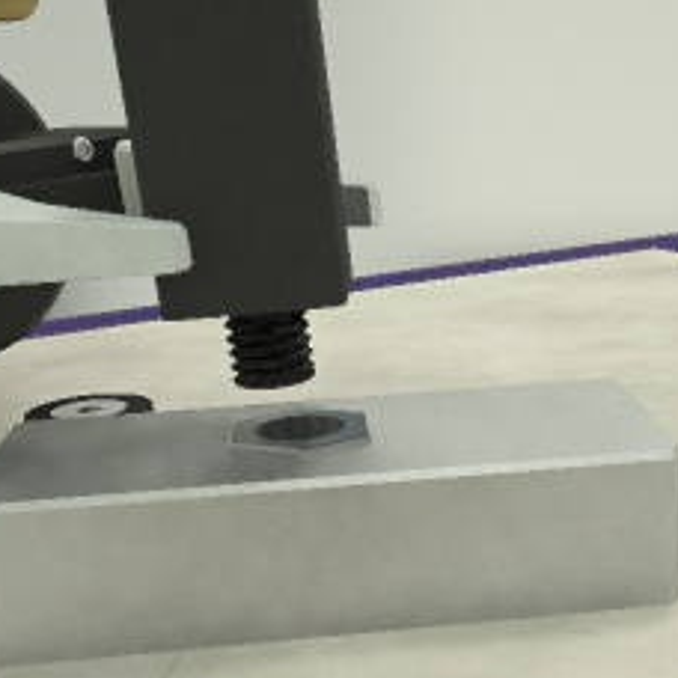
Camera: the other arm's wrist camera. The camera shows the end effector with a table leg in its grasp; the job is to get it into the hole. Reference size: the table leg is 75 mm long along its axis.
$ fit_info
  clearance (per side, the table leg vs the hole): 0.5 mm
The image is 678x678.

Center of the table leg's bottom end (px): (275, 379)
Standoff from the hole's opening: 7.3 mm
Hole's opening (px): (299, 427)
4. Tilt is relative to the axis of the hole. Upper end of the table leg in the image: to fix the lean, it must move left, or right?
right
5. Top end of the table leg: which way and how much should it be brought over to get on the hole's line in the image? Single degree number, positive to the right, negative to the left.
2.0°
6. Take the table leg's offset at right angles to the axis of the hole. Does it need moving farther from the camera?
No.
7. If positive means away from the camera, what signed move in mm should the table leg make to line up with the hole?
-8.2 mm
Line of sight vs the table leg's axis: 76.5 degrees
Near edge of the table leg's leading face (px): (275, 388)
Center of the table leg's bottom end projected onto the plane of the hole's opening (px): (279, 417)
